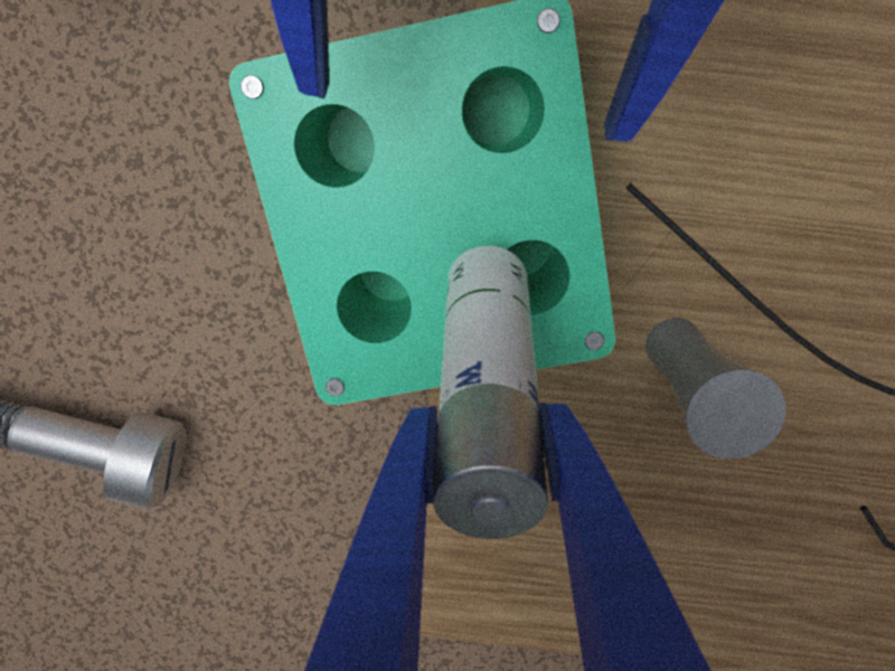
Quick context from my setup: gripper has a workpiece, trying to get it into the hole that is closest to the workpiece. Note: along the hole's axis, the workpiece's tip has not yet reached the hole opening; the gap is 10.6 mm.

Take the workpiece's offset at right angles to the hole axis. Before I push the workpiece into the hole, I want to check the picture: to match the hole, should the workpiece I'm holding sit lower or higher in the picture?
lower
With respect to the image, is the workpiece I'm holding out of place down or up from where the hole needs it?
up
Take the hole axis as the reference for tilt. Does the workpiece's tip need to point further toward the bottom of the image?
Yes
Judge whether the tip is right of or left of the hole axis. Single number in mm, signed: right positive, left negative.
-11
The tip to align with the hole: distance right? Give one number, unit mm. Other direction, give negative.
11
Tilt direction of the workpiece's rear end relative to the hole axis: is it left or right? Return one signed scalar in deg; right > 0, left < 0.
-1
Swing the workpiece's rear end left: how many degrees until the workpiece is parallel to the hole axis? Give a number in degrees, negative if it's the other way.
-1
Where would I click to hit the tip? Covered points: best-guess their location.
[487, 279]
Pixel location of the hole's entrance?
[531, 278]
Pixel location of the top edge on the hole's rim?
[532, 239]
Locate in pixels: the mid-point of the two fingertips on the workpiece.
[488, 414]
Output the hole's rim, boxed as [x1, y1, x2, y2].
[492, 239, 569, 314]
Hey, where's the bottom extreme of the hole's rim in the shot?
[529, 314]
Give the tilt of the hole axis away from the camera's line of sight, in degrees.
15
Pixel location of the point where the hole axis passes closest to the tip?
[535, 288]
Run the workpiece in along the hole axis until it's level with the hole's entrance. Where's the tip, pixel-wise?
[486, 268]
